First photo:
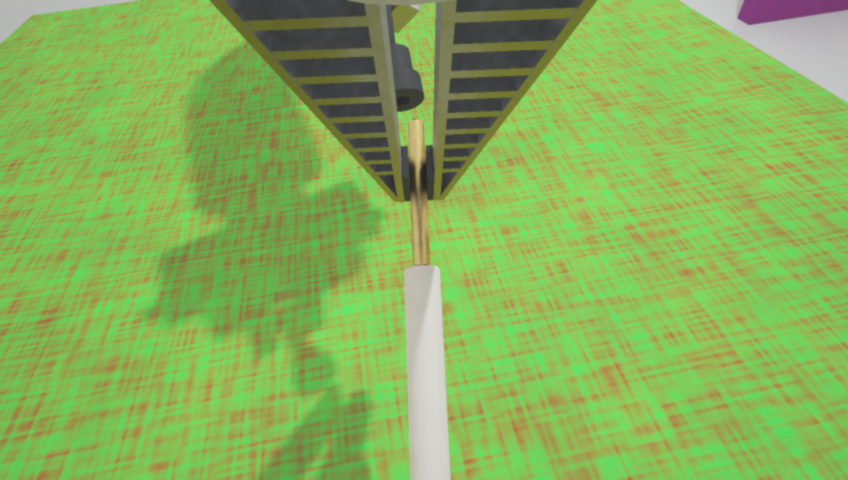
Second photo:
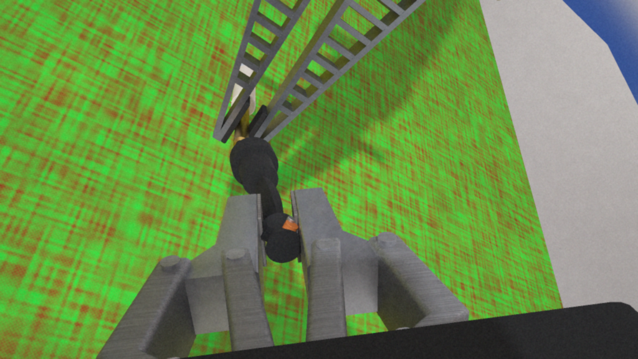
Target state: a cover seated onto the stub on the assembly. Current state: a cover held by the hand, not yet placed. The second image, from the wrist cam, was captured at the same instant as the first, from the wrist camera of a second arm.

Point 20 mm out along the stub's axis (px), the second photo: (239, 164)
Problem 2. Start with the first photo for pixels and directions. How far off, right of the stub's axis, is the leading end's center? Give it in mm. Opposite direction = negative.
-4.9
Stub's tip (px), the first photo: (415, 121)
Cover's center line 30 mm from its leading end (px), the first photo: (389, 34)
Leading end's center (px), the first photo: (402, 101)
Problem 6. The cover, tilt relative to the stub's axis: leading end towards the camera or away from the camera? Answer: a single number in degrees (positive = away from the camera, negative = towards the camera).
3
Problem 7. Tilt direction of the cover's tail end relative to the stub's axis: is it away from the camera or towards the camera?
Towards
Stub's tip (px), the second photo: (240, 144)
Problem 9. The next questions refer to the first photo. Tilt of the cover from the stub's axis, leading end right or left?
Right
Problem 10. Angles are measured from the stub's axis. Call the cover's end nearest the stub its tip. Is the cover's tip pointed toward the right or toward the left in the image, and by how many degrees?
Toward the right, 8°
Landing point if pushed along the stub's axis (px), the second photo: (252, 149)
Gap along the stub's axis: 8.7 mm
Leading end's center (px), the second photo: (252, 157)
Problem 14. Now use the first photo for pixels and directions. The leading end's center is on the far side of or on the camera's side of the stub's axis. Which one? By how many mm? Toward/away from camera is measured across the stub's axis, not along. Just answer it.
Camera's side, 0.6 mm
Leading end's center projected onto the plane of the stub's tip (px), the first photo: (403, 121)
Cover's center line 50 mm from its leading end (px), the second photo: (275, 222)
